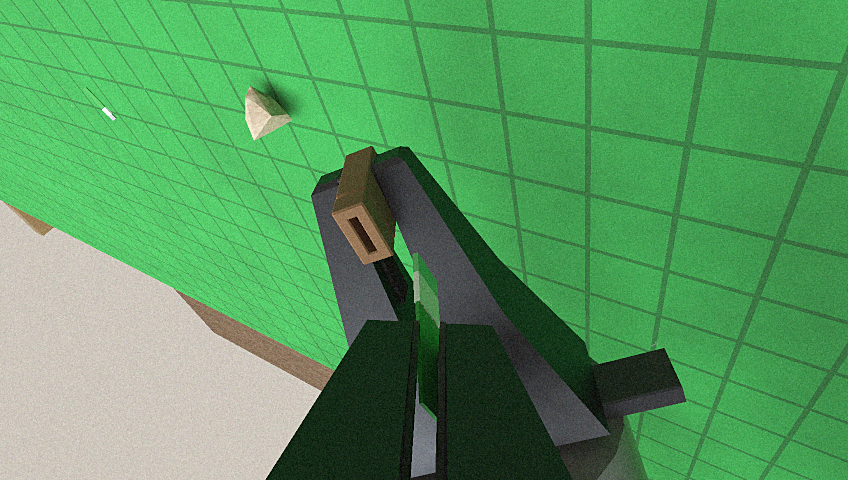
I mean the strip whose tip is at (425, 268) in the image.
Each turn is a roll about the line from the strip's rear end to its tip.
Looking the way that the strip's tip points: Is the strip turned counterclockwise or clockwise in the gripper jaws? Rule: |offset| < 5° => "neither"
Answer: Counterclockwise
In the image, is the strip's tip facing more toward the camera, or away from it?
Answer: Away
